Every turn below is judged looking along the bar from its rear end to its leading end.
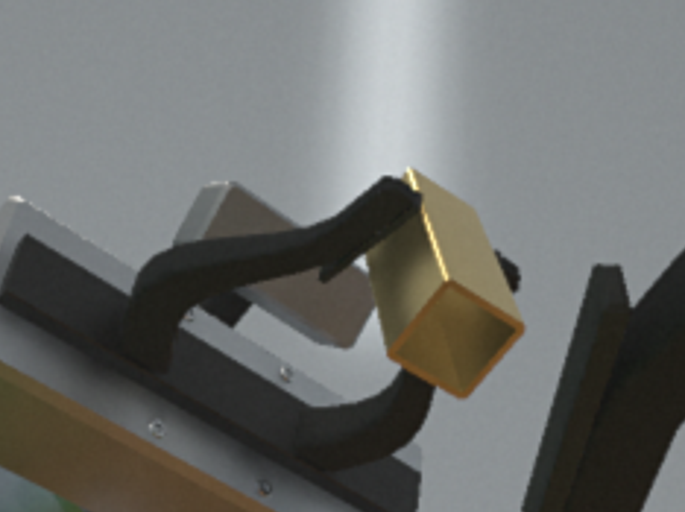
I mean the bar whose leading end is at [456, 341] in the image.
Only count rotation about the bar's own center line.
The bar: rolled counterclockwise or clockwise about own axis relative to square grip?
clockwise
